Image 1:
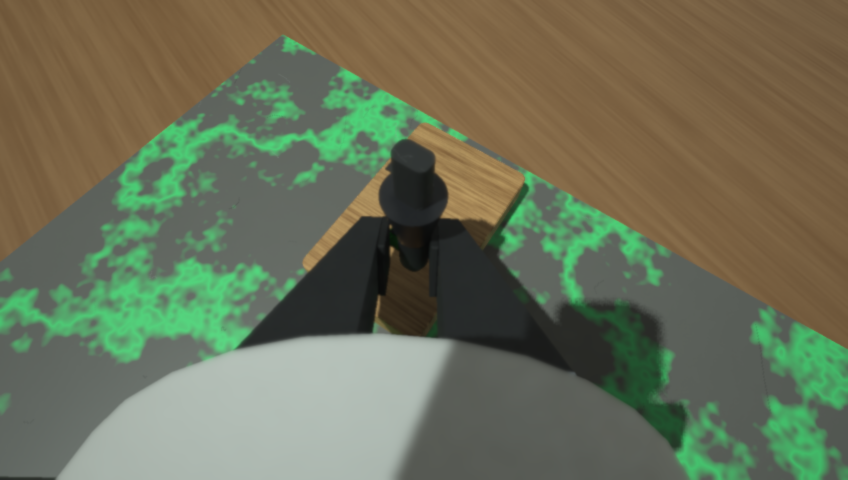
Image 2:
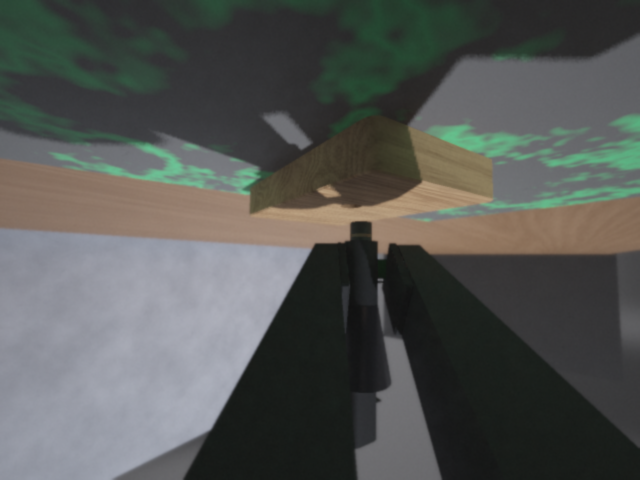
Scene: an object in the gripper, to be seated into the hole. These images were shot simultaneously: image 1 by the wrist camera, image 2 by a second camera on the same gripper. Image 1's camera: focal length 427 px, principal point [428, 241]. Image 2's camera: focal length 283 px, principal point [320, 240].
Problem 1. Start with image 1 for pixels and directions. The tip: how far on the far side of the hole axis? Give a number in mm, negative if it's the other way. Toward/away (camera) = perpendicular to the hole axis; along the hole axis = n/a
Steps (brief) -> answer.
Image 1: tip at [414, 263], hole at [419, 236]
Image 2: tip at [361, 222], hole at [350, 206]
Let g be the gap along the axis, d the offset away from image 1's camera, and s the offset to the right in image 1
s ≈ -1.8 mm
In image 1 it looks -9.4 mm out along the axis: 0.44 g + 0.9 d + 0.01 s = -9.4
In image 2 it looks 4.7 mm out along the axis: 0.98 g + 0.19 d - 0.02 s = 4.7
Solving: g = 7.5 mm, d = -14.1 mm
So: -14.1

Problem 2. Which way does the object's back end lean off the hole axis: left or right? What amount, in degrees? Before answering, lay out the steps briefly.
Tip at [414, 263]
50 mm back along its center line: [413, 182]
If it were straight, that would be at [413, 182]
The difference has a component of 0.0 px right
At about 4.26 px/mm, that's 0.0 / 4.26 = 0.0 mm
Its back end leans asin(0.0 / 50) = 0° that way
So: 0°

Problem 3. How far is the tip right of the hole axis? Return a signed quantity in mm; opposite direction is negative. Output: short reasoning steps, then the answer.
Tip at [414, 263], hole at [419, 236]
Gap along the axis ≈ 7.4 mm
Pushed straight in, it lands at [414, 271]
Its miss has a component of 5.1 px left
Scale that way ≈ 2.75 px/mm
Offset = 5.1 / 2.75 = 1.9 mm
So: -1.9
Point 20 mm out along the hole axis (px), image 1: [419, 209]
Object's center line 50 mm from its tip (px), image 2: [359, 399]
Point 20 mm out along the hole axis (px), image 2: [350, 264]
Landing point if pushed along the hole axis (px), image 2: [361, 197]

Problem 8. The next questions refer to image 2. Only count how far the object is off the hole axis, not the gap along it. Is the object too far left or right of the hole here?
right

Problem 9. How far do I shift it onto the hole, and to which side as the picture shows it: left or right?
3.3 mm to the left
